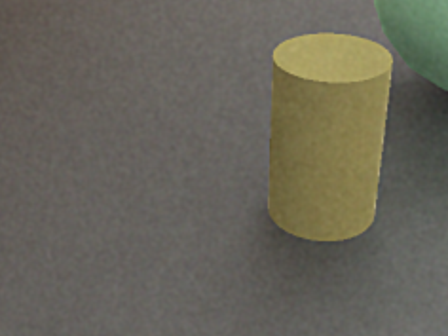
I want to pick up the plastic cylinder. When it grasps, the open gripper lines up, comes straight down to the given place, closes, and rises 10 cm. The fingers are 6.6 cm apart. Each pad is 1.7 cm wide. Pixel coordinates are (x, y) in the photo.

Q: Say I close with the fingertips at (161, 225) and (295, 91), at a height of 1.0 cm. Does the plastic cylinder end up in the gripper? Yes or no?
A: No
